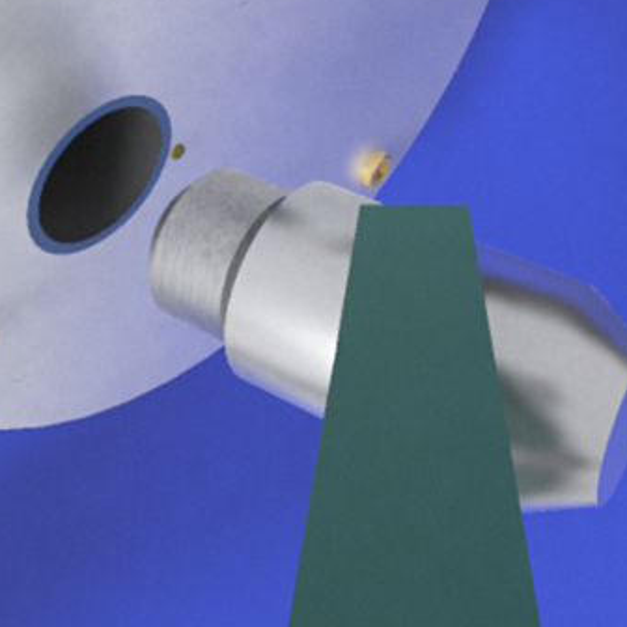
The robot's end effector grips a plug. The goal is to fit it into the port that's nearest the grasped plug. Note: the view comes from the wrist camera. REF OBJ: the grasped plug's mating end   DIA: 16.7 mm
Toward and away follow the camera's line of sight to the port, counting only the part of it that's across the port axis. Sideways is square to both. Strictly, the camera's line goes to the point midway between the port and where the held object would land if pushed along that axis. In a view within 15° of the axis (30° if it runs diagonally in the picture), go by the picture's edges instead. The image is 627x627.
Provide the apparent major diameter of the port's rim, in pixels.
162 px

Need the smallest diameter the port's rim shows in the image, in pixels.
89 px

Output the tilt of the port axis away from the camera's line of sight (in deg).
55°

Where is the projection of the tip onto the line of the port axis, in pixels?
[169, 225]

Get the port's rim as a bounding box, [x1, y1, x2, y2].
[38, 106, 161, 243]

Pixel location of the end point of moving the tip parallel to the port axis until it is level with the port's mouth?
[119, 184]

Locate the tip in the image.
[185, 233]

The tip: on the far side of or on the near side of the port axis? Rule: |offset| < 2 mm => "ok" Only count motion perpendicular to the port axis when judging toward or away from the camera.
far side

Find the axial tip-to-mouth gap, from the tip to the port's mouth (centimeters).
1.1 cm

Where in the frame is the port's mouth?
[102, 175]

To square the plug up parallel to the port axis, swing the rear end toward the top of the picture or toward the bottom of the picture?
down

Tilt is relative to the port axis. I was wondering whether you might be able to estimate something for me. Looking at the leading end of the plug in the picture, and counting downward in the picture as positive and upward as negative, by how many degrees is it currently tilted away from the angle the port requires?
+11°

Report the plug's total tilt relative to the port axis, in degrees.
11°
